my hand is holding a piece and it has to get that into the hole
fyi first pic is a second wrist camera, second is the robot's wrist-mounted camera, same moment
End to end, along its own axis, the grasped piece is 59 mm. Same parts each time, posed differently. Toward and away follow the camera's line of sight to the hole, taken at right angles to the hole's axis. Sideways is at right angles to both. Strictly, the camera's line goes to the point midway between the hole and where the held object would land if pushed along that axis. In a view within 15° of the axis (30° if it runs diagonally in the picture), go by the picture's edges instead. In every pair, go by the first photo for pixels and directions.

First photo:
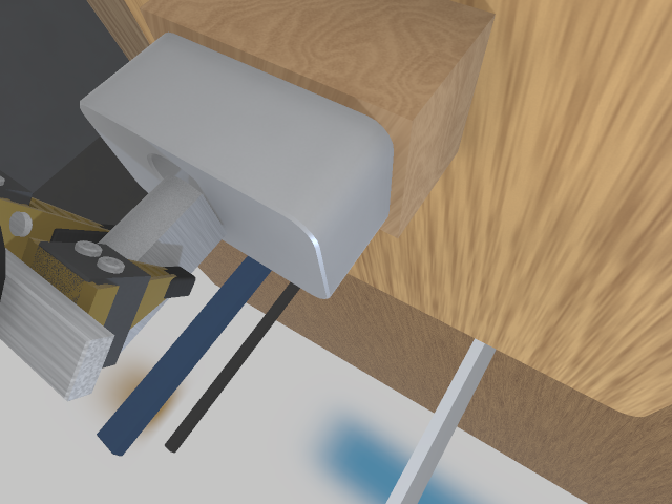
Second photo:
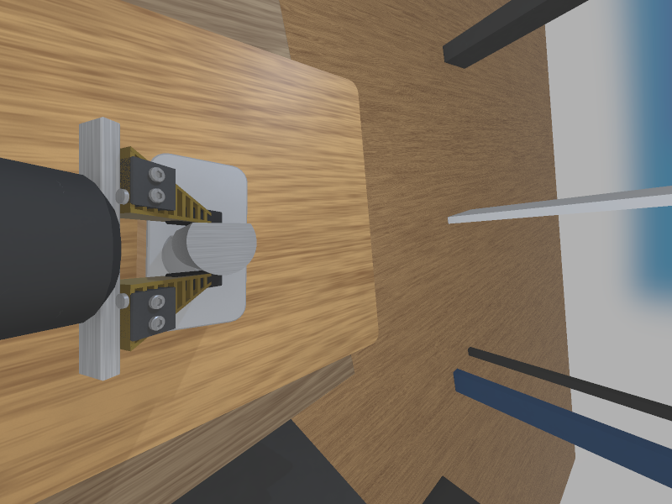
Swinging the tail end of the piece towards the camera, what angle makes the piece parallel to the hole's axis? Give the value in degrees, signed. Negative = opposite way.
0
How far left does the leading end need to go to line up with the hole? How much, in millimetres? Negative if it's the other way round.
6.2
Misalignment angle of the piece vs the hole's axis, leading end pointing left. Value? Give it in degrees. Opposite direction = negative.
0
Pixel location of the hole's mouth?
[187, 191]
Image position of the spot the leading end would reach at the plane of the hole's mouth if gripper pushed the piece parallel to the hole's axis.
[202, 202]
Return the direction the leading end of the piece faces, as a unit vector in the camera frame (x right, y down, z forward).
[0.56, -0.75, 0.35]

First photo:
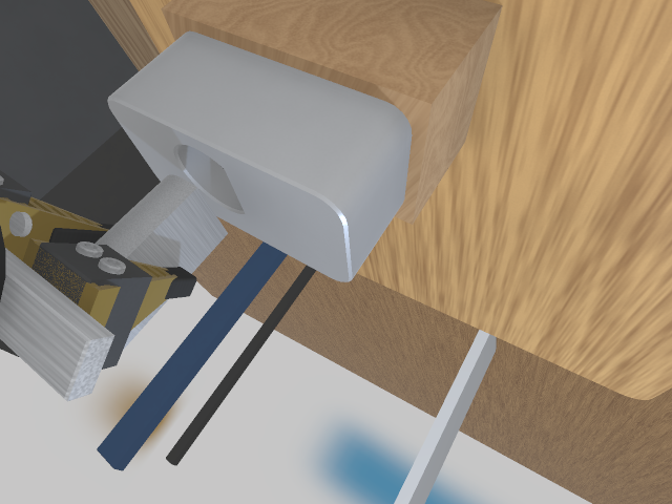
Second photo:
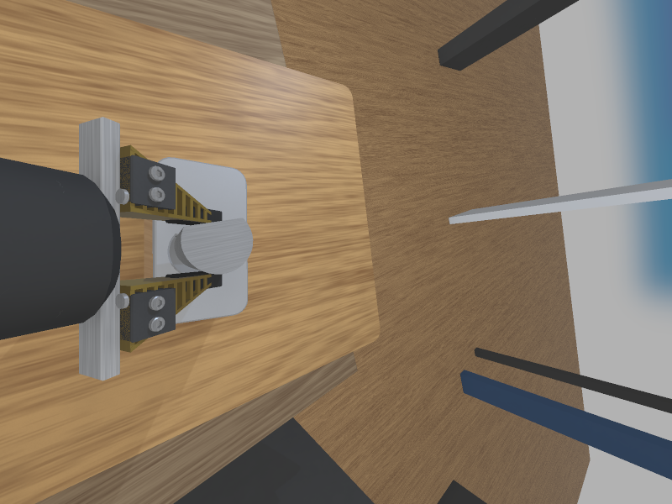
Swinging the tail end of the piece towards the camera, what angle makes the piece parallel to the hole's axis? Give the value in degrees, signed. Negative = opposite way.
-2
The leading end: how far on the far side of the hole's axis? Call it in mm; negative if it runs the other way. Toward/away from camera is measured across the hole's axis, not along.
-2.3
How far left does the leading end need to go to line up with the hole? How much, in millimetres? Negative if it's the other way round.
2.1
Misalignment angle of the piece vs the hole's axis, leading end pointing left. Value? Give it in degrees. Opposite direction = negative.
-2
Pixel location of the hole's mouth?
[212, 181]
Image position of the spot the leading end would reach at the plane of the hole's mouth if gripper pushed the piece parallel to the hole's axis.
[218, 184]
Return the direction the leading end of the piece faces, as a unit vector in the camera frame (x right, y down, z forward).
[0.54, -0.74, 0.41]

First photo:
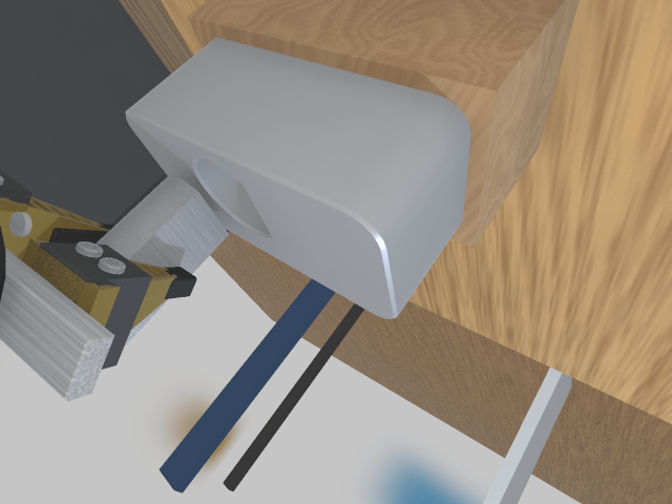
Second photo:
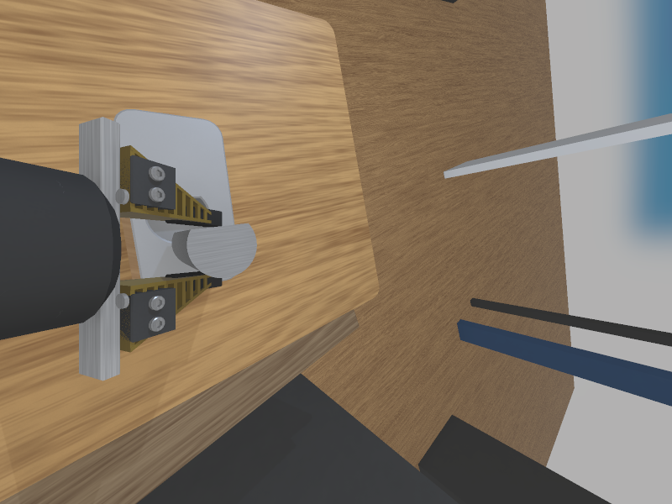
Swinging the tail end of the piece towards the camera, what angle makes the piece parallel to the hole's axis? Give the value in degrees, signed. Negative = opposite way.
0
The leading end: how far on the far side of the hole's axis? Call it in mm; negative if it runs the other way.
18.0
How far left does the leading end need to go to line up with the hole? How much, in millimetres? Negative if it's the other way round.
-6.8
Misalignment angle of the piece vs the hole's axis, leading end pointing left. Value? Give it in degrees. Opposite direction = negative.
0
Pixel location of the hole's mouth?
[234, 200]
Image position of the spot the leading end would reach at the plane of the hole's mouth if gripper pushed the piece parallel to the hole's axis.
[209, 196]
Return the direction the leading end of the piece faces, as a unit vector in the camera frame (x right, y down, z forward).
[0.58, -0.74, 0.34]

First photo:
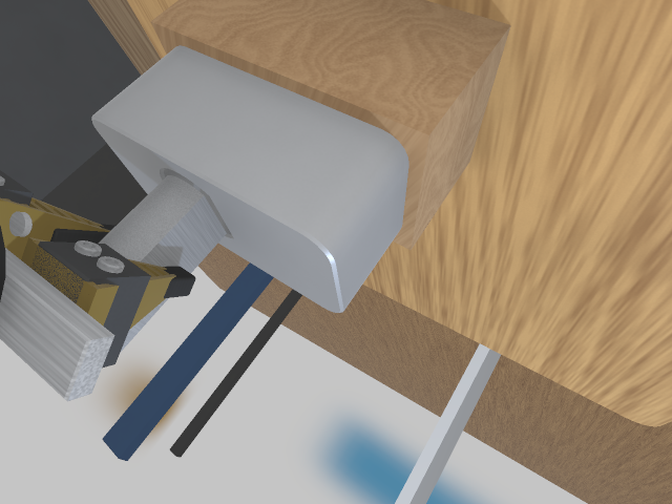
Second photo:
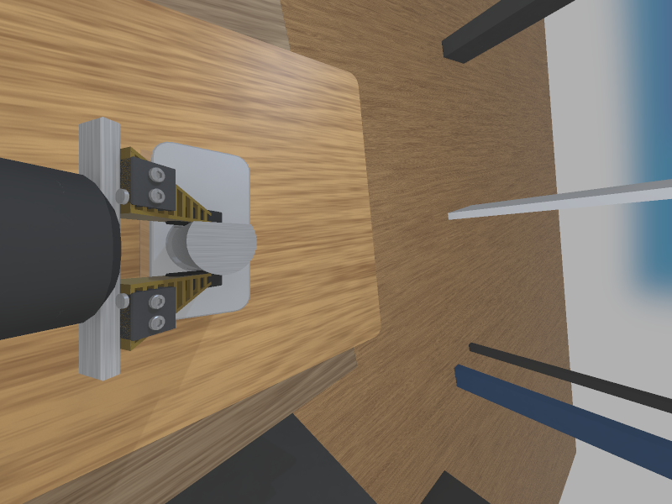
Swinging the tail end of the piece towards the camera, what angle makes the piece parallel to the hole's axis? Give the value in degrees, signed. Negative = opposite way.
0
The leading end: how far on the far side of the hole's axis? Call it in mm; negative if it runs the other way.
0.0
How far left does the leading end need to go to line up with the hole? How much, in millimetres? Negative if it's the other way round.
0.0
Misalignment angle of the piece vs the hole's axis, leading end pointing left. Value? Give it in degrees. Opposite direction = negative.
0
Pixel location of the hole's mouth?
[199, 205]
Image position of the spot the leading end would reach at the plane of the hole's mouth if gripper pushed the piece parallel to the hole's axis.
[199, 205]
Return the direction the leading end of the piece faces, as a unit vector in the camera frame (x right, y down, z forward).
[0.56, -0.75, 0.35]

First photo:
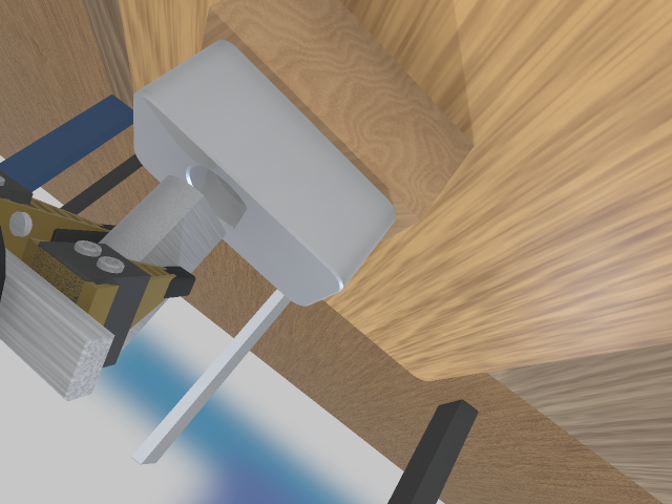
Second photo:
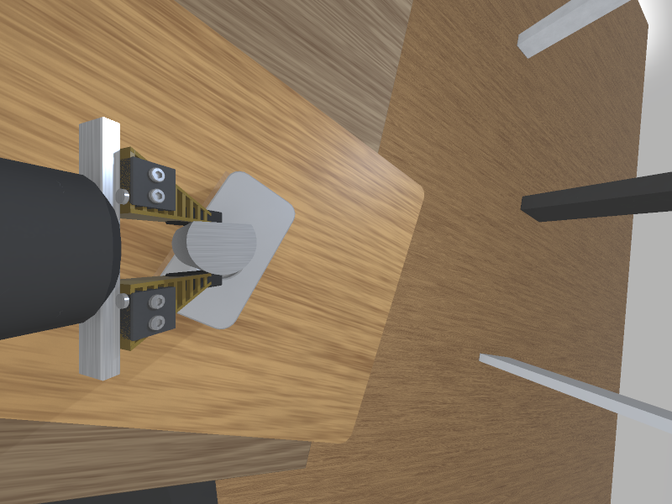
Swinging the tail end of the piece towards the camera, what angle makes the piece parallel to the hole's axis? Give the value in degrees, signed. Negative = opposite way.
6
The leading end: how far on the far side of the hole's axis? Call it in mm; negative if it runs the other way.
-15.2
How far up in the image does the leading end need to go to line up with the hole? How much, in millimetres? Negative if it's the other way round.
-3.4
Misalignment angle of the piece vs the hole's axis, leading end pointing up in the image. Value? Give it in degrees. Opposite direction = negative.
5
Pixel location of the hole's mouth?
[219, 200]
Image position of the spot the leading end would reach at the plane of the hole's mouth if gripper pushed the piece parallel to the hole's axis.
[224, 183]
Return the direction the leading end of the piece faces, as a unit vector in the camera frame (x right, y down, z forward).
[0.56, -0.75, 0.35]
